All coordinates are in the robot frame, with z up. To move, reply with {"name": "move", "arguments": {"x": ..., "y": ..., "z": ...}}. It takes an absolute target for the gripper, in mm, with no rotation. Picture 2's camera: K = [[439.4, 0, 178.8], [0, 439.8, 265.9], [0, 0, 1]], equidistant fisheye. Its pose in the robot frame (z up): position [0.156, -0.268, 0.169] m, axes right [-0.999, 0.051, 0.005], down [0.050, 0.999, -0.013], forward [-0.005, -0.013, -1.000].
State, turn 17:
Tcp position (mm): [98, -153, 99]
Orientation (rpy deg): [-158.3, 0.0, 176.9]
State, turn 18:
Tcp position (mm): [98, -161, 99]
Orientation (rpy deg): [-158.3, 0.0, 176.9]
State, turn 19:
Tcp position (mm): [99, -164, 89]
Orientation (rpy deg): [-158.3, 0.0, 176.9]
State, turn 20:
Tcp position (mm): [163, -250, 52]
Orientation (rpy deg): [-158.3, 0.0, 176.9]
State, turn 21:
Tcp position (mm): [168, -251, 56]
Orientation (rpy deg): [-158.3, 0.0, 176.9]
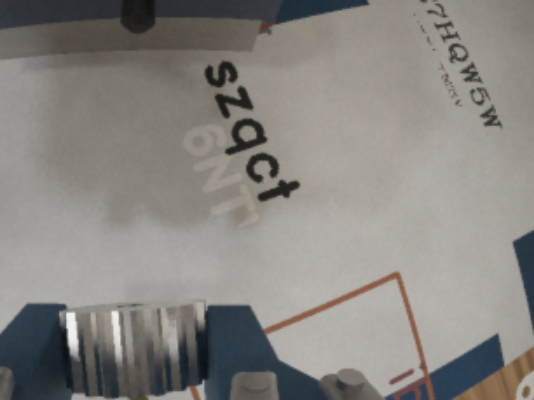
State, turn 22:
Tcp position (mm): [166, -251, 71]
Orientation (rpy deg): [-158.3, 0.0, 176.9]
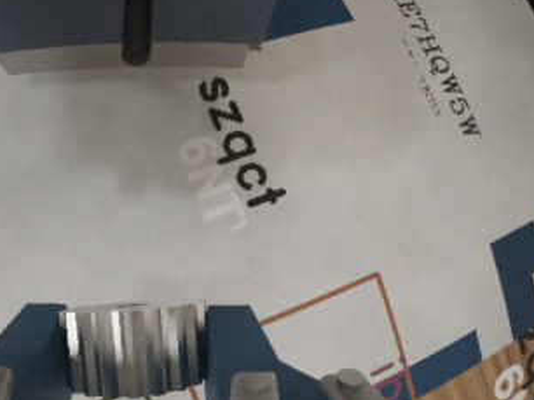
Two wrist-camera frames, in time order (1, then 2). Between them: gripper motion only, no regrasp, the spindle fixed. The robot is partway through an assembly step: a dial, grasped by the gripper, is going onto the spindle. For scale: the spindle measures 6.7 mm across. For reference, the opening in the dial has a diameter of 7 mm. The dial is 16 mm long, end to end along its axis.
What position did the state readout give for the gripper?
[166, -251, 71]
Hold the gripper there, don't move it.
{"name": "move", "arguments": {"x": 166, "y": -251, "z": 71}}
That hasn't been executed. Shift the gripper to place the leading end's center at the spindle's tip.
{"name": "move", "arguments": {"x": 163, "y": -305, "z": 72}}
